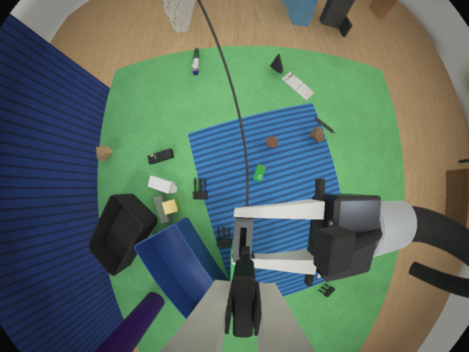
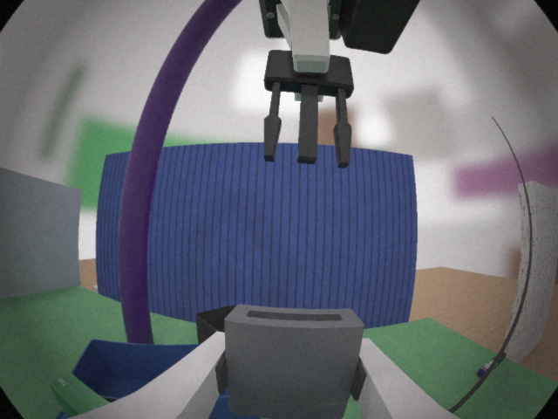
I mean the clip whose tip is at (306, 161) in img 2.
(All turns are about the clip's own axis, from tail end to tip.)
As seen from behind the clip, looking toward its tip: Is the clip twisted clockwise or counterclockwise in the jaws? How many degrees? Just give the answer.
Counterclockwise, 3 deg
